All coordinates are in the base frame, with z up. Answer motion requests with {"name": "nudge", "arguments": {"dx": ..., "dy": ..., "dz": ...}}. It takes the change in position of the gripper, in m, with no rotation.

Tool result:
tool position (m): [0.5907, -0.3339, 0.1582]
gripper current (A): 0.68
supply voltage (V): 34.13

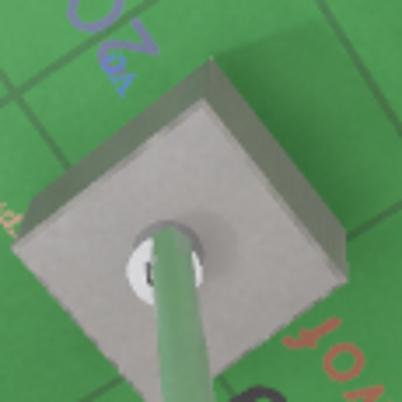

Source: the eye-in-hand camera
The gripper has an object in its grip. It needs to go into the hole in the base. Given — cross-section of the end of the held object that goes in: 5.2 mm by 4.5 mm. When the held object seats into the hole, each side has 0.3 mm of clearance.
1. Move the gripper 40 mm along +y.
{"name": "nudge", "arguments": {"dx": 0.0000, "dy": 0.0400, "dz": 0.0000}}
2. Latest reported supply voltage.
34.13 V
